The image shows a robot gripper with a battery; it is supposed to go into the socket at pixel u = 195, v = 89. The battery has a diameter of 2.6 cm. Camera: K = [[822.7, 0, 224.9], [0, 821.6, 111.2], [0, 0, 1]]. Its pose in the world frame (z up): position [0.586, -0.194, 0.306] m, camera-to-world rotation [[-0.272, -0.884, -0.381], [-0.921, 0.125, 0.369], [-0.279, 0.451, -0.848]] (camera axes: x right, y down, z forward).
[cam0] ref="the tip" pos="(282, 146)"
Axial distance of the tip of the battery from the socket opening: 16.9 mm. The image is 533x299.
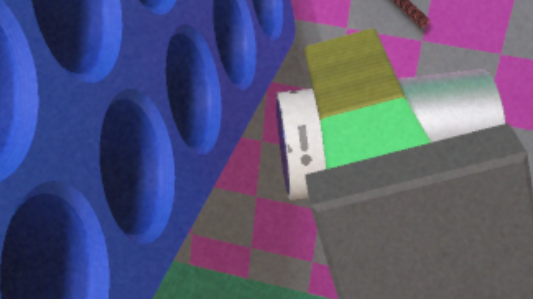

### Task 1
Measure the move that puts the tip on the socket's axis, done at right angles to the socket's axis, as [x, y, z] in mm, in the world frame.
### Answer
[18.4, 0.0, 1.0]

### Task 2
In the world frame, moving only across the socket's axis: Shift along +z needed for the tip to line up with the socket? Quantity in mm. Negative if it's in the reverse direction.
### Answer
1.0

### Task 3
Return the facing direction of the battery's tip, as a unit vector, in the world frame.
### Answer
[0.17, 0.93, 0.32]

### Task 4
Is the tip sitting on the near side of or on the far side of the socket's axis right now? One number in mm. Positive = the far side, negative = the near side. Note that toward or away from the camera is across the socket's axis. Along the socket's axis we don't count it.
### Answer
8.7

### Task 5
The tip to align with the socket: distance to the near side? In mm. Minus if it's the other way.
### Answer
8.7

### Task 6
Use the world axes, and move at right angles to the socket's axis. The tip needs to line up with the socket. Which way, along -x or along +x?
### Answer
+x

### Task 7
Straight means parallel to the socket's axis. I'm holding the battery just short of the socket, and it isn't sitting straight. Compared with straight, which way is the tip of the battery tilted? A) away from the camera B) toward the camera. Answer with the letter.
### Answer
B

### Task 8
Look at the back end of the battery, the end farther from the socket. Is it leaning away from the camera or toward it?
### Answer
Away

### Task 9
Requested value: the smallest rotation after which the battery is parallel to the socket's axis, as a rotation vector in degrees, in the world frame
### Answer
[-19, 0, 10]

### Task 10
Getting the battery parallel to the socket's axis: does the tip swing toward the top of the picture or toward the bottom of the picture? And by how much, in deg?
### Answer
1° down

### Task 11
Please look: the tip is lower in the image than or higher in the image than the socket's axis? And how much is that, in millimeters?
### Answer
16.3 mm lower

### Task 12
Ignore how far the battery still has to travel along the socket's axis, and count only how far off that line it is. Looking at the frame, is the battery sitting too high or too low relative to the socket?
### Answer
Too low
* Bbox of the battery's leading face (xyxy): [275, 93, 289, 199]
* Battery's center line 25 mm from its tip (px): (385, 134)
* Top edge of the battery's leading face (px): (275, 93)
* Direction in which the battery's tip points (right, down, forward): [-0.99, 0.12, 0.01]
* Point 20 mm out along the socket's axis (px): (274, 77)
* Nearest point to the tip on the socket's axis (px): (261, 79)
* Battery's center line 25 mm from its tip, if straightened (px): (385, 134)
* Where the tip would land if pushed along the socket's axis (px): (217, 153)
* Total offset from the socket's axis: 18.5 mm
